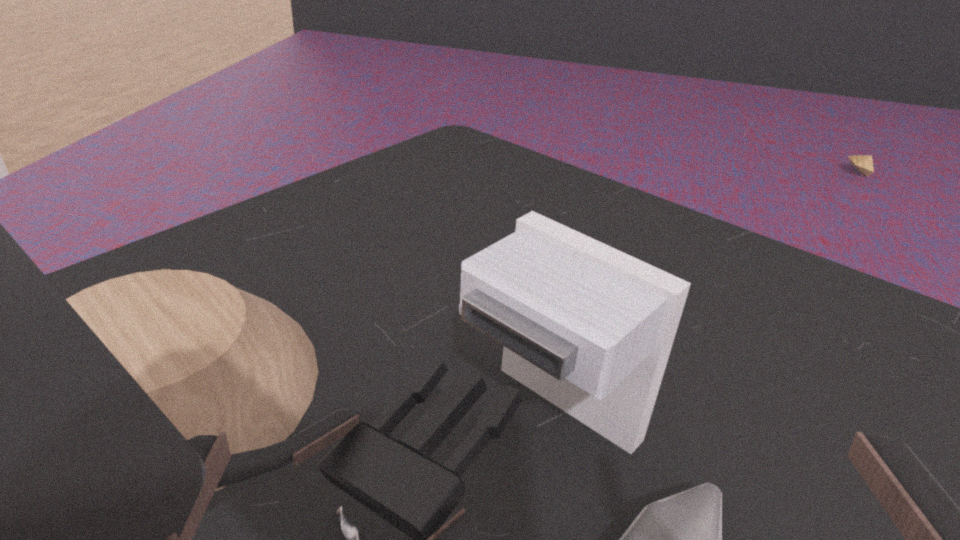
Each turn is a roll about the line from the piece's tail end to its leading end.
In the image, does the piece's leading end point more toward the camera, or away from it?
Away

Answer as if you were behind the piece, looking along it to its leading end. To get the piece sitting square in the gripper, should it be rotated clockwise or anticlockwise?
Clockwise
